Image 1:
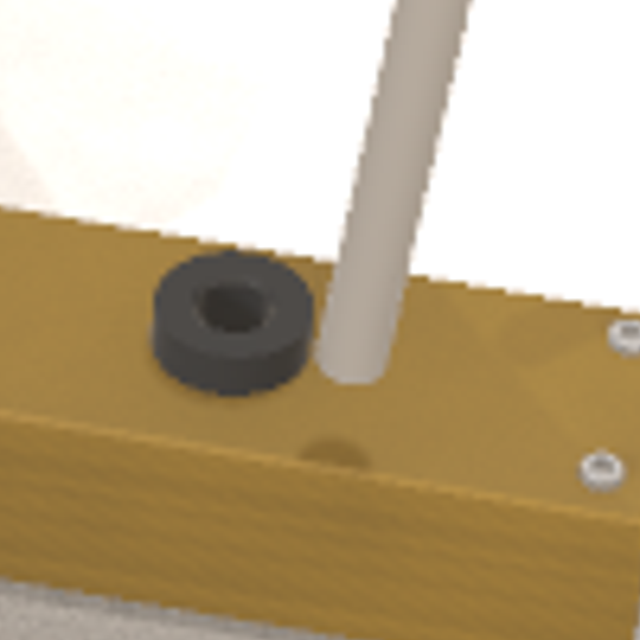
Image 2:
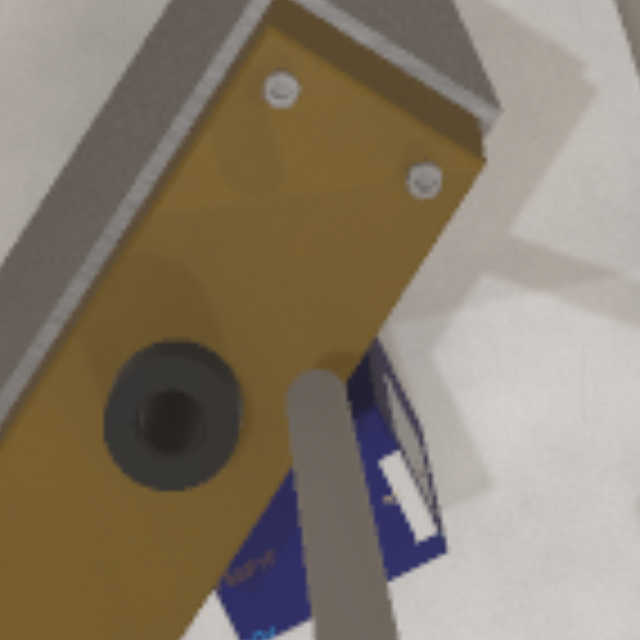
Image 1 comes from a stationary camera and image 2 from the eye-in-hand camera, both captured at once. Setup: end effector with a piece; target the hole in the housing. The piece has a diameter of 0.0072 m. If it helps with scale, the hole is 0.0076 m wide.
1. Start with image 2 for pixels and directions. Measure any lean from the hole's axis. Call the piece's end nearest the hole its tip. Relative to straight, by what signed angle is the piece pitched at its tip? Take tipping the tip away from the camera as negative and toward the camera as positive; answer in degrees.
-5°
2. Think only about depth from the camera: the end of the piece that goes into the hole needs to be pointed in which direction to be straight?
Toward the camera
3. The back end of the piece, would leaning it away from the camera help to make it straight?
Yes
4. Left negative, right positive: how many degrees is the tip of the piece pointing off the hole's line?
-5°
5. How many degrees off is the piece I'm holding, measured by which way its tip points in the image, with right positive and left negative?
-5°
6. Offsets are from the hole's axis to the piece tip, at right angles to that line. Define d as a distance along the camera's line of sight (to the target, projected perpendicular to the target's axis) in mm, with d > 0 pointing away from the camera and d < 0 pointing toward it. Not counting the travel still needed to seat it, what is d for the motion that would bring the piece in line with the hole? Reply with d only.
8.2
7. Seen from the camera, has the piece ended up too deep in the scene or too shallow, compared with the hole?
Too shallow
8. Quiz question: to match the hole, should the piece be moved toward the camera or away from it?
Away from it
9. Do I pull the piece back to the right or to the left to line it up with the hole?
left
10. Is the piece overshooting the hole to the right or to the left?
right
